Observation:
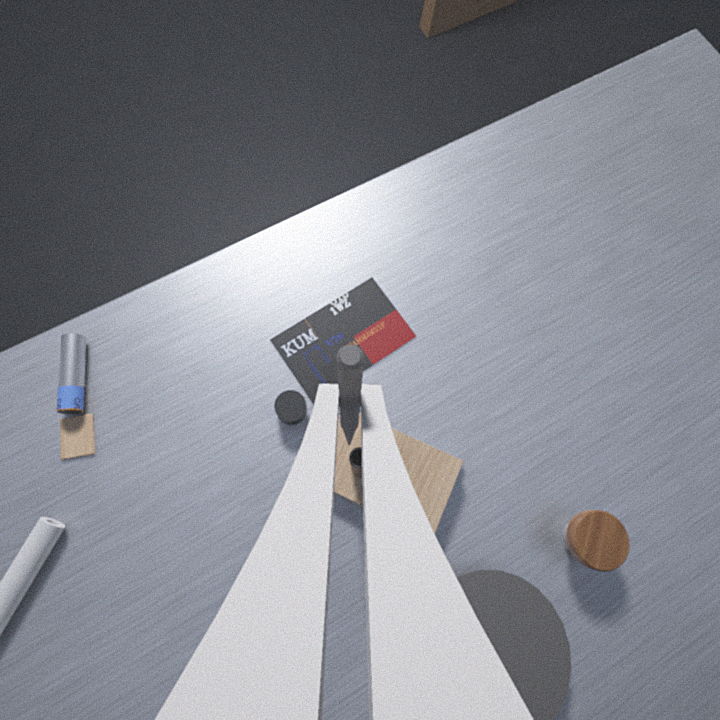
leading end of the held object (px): (349, 444)
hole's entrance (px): (359, 457)
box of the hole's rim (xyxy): [351, 449, 367, 465]
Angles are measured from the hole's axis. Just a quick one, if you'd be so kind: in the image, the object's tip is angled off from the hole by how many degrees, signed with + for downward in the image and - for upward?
+3.7°
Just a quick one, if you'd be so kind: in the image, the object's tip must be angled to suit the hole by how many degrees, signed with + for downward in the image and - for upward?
-3.7°
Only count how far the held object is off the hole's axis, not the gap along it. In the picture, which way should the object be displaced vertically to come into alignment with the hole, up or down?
Down
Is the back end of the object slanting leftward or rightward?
It slants rightward.
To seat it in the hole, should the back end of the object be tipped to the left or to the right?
left
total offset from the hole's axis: 4 mm
